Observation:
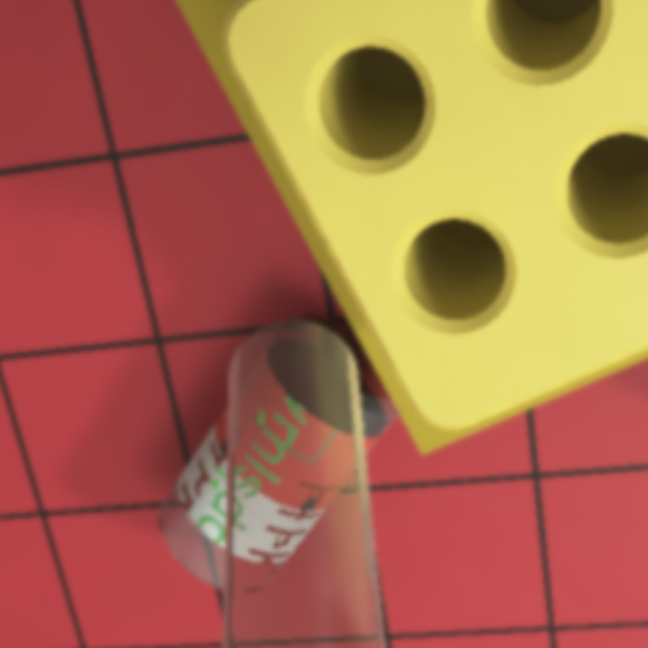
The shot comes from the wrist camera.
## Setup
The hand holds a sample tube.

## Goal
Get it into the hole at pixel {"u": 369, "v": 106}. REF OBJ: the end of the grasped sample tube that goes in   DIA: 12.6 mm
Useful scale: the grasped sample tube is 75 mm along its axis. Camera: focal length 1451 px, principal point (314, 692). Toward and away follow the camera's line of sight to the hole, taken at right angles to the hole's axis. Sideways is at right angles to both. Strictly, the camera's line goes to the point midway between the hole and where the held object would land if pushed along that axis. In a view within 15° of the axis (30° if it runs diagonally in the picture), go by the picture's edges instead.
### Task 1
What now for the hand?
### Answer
Tilt the sample tube's back end 15° left, pivoting on its tip. Move the sample tube 7.9 mm left and 10.2 mm towards the camera. Then push it straight in.
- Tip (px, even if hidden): (292, 373)
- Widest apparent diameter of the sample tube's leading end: 114 px
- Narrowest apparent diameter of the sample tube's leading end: 101 px
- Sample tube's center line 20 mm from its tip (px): (297, 488)
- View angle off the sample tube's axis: 30°
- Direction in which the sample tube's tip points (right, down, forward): [-0.03, -0.67, 0.74]
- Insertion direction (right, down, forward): [0.19, -0.56, 0.81]
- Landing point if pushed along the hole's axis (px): (380, 210)
